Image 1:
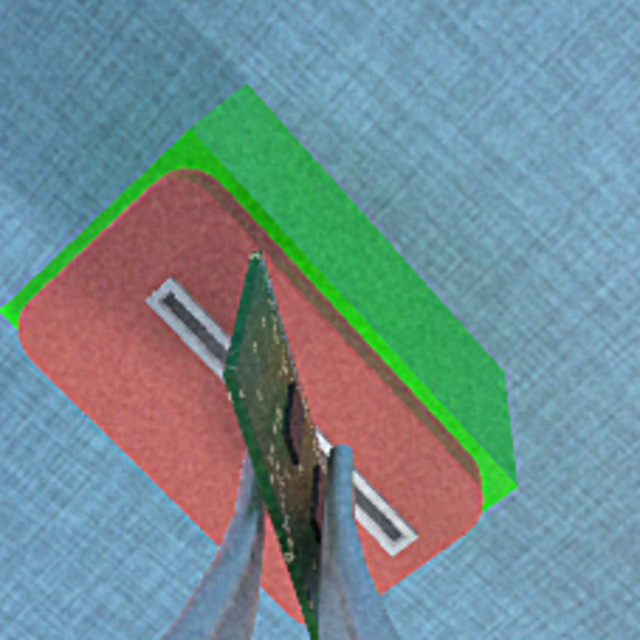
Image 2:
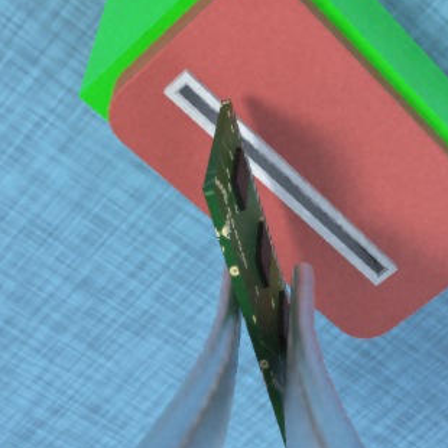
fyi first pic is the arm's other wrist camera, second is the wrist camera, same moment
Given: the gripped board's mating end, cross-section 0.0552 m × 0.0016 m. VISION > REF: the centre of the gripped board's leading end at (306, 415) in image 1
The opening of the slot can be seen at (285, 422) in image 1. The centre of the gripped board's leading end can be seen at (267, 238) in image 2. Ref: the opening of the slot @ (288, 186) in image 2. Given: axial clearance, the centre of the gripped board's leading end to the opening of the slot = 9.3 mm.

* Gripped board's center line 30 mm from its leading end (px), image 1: (296, 527)
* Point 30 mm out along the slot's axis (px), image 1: (257, 508)
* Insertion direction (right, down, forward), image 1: [0.10, -0.37, 0.92]
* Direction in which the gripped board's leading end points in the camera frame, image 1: [0.03, -0.47, 0.88]
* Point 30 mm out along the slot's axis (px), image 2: (299, 277)
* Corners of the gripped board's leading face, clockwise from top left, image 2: (222, 104), (231, 102), (307, 356), (299, 358)
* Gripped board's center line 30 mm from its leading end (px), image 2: (262, 324)
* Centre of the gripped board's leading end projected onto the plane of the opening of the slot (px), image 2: (265, 212)
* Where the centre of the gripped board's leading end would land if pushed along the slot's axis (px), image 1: (312, 392)
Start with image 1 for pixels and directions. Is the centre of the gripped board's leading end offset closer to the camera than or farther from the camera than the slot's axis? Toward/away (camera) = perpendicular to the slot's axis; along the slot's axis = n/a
Closer
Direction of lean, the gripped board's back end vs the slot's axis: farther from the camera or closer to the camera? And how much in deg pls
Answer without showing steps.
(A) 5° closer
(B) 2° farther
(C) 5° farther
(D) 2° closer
C
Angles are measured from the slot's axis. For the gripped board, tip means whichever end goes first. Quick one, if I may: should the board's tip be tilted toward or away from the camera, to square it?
Away
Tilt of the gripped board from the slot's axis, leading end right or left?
Left
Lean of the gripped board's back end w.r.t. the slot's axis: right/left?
Right
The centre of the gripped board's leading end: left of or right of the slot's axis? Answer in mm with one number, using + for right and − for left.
2.7
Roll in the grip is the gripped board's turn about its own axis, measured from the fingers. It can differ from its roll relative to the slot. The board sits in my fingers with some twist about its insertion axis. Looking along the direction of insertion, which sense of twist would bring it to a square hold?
Clockwise
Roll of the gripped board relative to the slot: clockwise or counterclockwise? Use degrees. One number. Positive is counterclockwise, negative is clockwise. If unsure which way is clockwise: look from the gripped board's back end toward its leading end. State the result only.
-28
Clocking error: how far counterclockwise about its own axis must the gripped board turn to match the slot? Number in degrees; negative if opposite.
28
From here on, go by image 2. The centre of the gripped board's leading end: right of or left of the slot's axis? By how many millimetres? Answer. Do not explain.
Left, 4.8 mm
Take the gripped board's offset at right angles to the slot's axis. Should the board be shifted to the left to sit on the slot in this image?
No
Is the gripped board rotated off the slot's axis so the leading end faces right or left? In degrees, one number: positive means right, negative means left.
3
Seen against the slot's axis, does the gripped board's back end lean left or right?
Left
